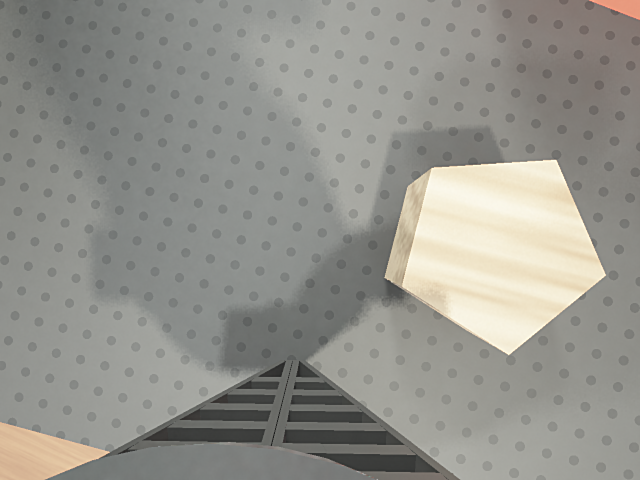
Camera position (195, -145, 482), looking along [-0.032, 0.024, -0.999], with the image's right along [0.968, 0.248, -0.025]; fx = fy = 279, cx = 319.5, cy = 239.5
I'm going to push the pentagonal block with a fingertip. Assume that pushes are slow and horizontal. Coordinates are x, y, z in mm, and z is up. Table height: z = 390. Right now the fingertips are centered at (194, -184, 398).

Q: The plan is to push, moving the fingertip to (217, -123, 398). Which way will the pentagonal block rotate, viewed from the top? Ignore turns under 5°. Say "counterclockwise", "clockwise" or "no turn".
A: clockwise

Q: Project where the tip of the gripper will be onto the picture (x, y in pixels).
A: (417, 197)

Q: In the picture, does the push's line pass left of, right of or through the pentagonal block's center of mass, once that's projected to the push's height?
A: Left of it
